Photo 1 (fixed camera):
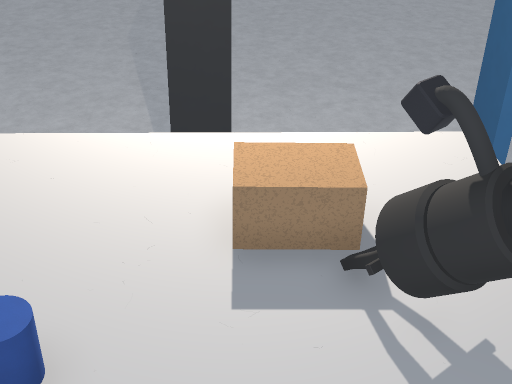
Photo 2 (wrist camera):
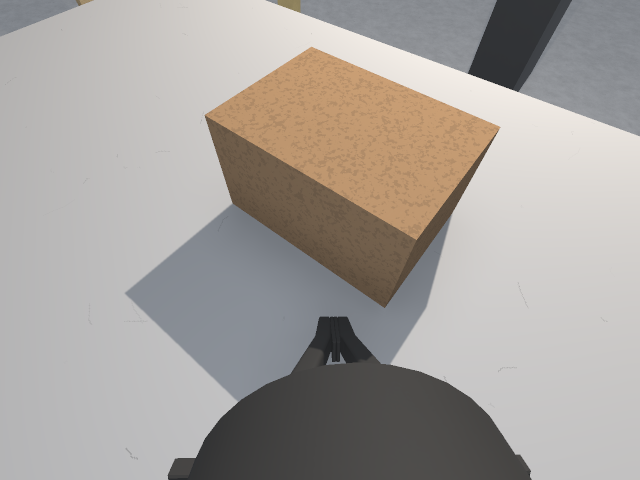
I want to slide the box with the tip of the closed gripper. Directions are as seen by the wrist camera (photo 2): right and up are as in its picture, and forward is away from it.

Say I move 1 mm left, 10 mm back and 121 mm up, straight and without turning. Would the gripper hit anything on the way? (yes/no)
yes
